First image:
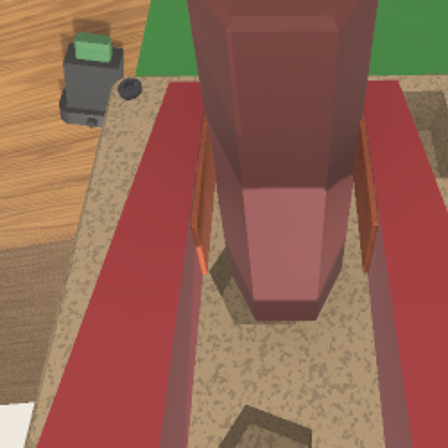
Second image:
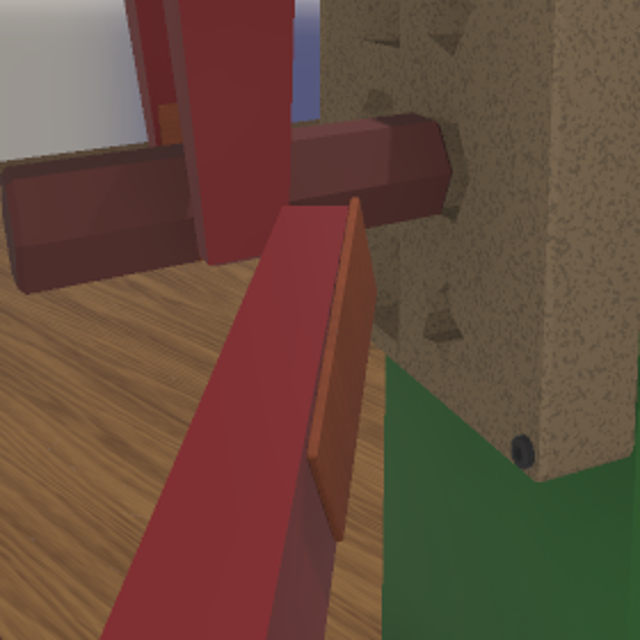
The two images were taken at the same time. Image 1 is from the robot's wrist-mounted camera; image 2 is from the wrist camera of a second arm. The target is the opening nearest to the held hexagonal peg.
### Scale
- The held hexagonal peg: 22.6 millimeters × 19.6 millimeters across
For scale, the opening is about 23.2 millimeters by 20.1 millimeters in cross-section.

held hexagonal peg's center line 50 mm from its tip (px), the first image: (284, 121)
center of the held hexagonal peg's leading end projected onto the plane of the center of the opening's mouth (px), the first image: (285, 273)
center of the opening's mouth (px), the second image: (443, 167)
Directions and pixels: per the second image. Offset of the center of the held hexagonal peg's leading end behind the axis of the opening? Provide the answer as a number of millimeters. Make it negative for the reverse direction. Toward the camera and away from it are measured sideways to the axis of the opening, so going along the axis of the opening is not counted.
4
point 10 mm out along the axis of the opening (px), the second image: (398, 171)
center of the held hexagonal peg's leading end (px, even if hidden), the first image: (285, 272)
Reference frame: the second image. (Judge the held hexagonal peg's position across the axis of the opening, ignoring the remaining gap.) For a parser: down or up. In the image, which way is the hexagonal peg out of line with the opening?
up
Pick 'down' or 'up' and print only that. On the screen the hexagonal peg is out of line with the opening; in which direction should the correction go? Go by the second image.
down
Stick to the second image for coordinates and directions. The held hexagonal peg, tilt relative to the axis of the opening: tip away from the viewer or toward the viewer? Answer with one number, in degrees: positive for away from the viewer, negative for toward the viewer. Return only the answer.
-1
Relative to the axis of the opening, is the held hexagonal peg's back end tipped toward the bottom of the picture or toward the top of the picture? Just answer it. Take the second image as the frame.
down
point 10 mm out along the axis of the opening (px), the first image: (264, 251)
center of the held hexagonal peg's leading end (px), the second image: (430, 161)
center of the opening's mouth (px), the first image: (265, 271)
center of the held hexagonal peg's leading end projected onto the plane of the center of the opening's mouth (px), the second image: (434, 161)
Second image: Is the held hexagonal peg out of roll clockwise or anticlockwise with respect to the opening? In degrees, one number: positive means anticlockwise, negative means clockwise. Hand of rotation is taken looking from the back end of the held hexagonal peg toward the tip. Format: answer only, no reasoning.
0
